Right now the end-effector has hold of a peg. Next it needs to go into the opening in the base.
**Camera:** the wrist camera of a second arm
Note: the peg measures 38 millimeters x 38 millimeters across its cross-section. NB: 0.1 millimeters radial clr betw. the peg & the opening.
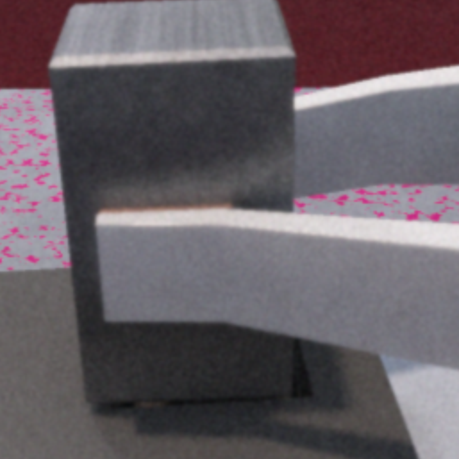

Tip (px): (188, 352)
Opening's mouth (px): (206, 352)
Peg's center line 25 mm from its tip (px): (182, 236)
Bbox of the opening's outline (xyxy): [109, 303, 314, 409]
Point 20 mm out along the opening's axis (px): (202, 262)
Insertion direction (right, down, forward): [0.05, 0.84, 0.54]
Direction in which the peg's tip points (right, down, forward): [0.05, 0.84, 0.54]
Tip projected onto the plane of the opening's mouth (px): (188, 359)
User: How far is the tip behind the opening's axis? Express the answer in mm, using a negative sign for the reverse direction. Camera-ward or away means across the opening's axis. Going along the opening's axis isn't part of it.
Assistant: -2.5
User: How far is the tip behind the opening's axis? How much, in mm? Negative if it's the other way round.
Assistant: -2.5
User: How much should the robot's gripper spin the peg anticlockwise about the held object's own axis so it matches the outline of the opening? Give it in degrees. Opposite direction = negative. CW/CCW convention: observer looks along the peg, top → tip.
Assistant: +2
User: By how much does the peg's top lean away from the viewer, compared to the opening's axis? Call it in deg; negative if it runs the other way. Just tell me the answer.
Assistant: 0
